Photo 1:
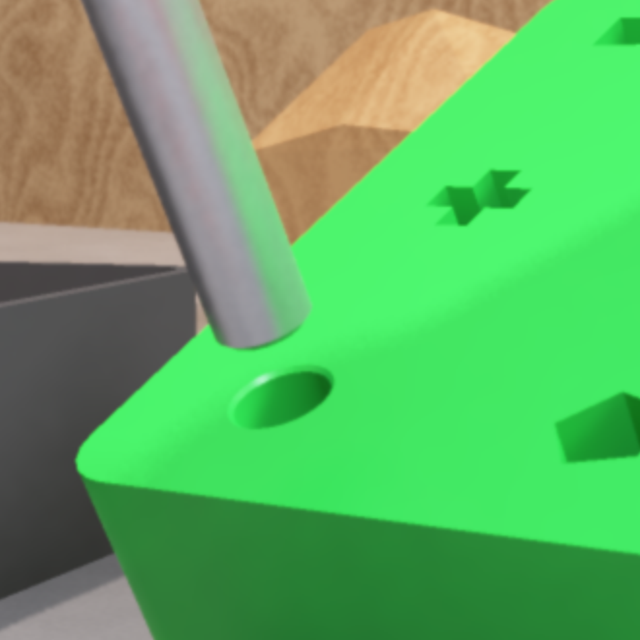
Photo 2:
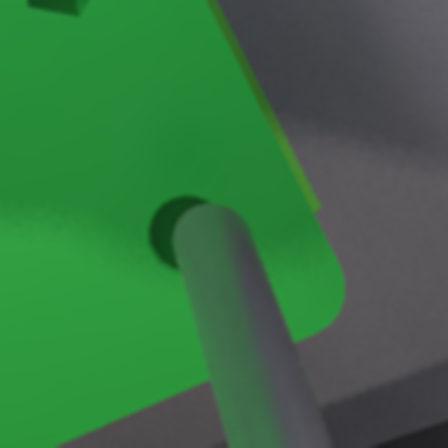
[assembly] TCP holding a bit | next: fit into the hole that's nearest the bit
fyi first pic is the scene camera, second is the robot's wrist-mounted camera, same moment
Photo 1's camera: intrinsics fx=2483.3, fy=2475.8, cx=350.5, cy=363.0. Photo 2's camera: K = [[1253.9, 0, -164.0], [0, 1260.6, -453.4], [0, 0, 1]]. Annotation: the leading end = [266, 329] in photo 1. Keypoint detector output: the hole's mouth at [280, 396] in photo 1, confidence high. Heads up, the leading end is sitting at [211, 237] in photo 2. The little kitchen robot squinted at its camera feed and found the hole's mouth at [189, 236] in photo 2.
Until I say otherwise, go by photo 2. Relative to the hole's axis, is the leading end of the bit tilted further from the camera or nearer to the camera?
nearer
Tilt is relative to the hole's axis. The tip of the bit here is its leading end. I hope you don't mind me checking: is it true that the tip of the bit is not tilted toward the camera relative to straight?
No
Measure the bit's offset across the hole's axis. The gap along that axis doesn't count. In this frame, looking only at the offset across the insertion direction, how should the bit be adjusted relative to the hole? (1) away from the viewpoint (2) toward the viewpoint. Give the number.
1
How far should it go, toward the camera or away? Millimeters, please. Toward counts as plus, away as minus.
-4.7 mm
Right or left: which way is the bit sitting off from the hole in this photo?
right
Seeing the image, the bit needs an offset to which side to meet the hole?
The left
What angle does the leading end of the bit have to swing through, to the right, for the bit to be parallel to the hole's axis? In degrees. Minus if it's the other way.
-1
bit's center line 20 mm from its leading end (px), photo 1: [186, 121]
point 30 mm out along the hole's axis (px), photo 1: [166, 100]
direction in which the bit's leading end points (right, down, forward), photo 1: [0.31, 0.84, 0.44]
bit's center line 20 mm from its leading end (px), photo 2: [252, 360]
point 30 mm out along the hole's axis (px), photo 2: [249, 410]
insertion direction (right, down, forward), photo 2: [0.09, -0.01, 1.00]
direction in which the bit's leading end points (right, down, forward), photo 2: [0.10, -0.05, 0.99]
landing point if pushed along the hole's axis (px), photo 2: [195, 193]
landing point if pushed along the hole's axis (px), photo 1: [300, 419]
